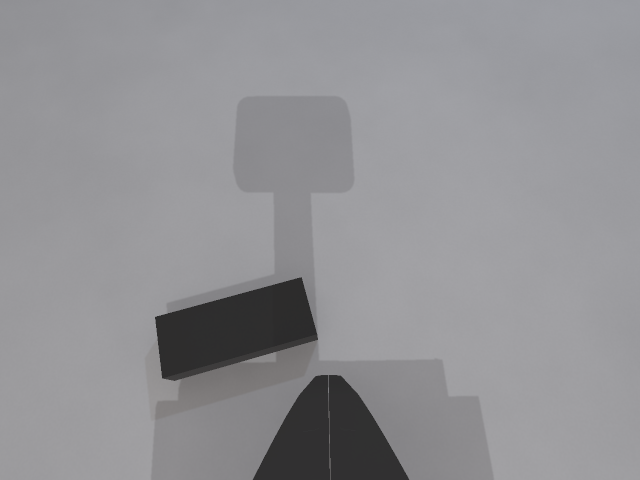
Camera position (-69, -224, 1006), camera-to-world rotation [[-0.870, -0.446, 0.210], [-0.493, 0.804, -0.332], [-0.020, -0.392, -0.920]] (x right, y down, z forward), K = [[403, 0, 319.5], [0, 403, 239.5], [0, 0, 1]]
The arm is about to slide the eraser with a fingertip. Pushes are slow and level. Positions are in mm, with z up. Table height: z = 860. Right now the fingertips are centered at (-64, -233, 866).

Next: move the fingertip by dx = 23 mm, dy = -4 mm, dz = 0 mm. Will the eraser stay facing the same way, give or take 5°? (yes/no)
no

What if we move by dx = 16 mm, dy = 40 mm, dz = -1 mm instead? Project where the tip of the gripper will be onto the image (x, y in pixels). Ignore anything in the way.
(217, 472)
